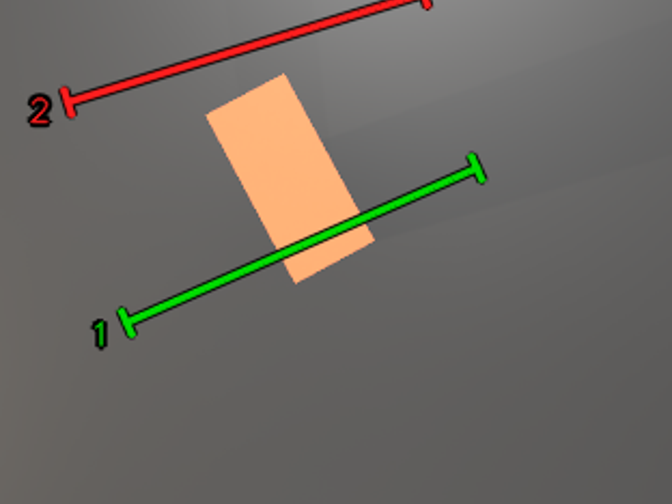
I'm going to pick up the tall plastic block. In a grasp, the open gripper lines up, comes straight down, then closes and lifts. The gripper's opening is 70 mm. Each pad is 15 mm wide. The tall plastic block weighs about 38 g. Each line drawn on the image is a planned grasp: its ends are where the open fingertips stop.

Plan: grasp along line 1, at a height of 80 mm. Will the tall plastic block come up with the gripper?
Yes
